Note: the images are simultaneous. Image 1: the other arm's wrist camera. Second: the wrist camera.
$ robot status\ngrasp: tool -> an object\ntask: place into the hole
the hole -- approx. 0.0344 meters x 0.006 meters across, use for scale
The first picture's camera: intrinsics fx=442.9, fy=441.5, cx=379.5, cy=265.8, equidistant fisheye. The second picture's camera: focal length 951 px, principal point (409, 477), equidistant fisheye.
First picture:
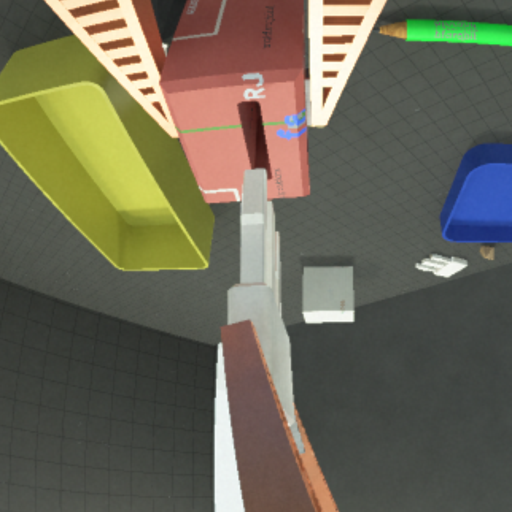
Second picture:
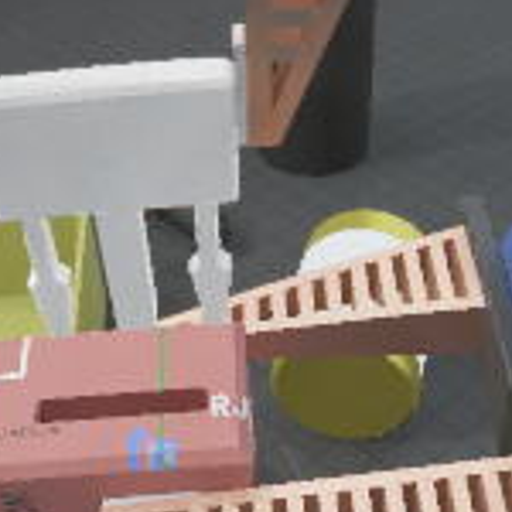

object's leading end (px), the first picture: (263, 207)
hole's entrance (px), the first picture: (256, 144)
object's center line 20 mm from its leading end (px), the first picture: (263, 286)
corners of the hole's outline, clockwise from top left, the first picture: (236, 102), (259, 100), (272, 179), (254, 181)
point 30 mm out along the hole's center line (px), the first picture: (252, 237)
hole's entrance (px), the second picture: (120, 405)
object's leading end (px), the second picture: (138, 321)
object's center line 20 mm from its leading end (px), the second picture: (122, 233)
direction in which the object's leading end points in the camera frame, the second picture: [-0.08, 0.56, 0.82]
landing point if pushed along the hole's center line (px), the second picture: (157, 417)
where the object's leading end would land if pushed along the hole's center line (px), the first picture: (266, 125)
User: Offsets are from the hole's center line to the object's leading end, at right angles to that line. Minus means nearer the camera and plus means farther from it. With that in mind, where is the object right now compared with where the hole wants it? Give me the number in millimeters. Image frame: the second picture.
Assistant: -5 mm
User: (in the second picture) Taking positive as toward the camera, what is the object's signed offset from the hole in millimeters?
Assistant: +5 mm
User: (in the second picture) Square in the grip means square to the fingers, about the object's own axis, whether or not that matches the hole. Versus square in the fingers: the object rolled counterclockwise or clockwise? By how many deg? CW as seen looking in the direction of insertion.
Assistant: 0 degrees
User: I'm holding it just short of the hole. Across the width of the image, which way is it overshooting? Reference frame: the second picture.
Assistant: To the right.
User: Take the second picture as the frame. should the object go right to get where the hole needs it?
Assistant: no
